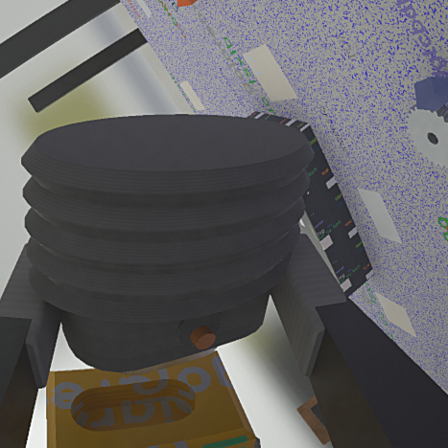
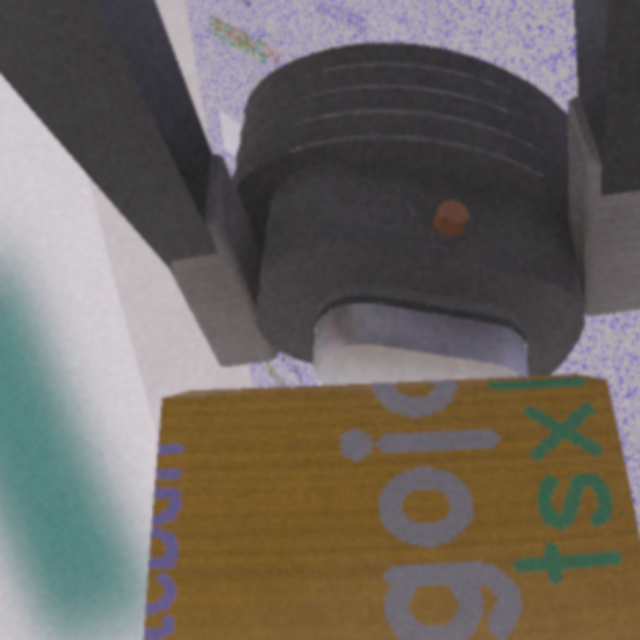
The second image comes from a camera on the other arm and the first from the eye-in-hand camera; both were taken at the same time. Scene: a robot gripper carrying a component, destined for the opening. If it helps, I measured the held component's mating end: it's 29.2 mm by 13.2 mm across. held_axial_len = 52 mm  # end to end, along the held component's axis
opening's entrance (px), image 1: (133, 404)
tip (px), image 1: (163, 348)
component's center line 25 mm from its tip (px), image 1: (171, 260)
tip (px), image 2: (422, 382)
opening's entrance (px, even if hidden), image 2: (364, 442)
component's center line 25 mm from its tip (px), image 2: (419, 244)
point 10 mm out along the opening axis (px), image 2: (360, 372)
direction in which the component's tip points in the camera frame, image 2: [-0.07, 0.78, -0.62]
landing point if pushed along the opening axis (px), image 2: (430, 466)
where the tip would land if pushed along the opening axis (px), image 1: (162, 380)

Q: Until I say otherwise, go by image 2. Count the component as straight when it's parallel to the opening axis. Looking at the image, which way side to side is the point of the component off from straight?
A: Left

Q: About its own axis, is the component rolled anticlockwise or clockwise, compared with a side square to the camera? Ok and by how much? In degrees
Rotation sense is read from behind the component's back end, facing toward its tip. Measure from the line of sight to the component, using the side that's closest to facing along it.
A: 16 deg anticlockwise

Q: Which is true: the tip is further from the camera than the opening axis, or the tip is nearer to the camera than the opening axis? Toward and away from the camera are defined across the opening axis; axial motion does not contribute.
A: further

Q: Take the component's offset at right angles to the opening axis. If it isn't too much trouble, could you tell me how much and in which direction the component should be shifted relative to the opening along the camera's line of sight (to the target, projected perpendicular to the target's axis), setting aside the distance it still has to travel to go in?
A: 7.1 mm toward the camera

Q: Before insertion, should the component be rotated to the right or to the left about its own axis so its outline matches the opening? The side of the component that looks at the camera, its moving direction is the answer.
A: left

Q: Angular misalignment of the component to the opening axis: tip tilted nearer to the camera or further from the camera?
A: nearer

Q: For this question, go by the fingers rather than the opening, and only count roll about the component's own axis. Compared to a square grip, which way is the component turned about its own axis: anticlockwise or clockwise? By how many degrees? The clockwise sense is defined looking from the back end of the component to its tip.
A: 23 deg anticlockwise

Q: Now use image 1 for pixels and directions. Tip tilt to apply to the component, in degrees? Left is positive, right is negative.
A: -4°

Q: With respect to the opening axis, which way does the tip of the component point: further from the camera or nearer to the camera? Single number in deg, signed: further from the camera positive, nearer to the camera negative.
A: -2
